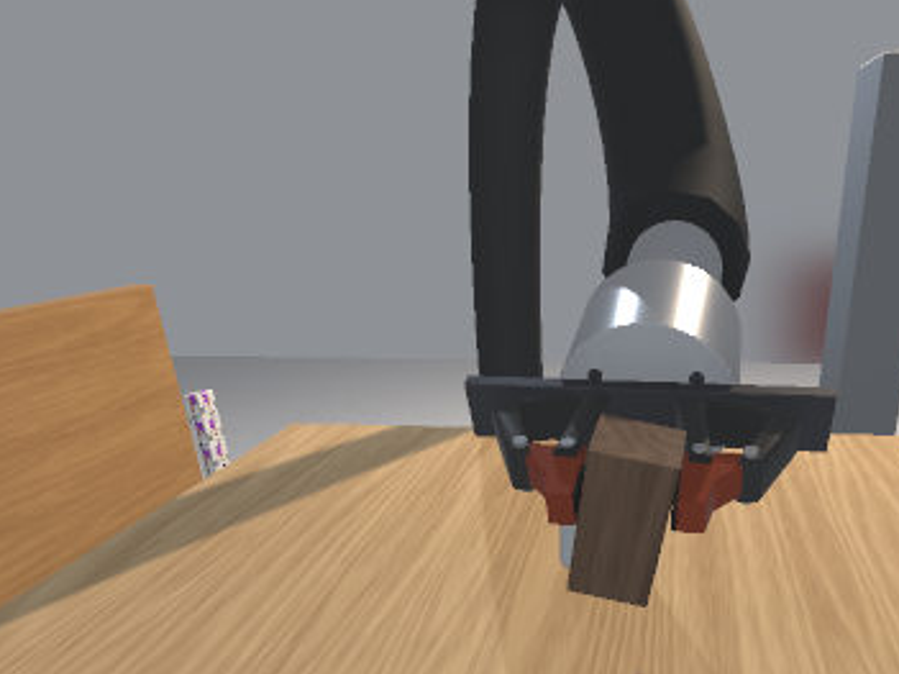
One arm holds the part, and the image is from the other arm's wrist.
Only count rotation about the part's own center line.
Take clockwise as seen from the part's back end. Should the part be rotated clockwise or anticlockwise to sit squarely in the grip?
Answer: clockwise
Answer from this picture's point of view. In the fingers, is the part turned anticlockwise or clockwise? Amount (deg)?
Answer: 11° clockwise
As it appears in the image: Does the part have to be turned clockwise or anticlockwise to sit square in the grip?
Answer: anticlockwise
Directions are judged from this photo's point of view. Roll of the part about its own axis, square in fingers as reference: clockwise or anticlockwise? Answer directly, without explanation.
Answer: clockwise
